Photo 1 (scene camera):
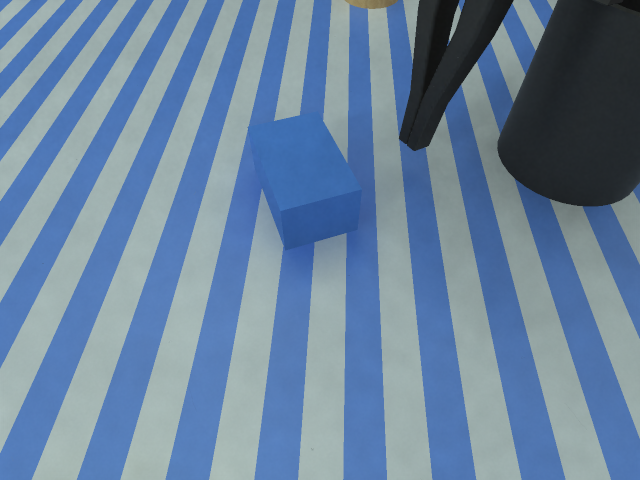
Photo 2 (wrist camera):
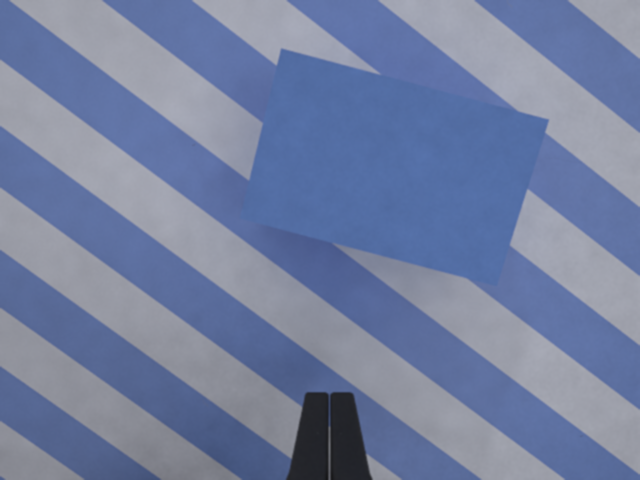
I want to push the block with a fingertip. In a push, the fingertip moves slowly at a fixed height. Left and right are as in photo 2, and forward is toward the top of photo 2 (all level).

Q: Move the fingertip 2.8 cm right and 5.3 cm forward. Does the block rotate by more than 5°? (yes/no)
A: yes
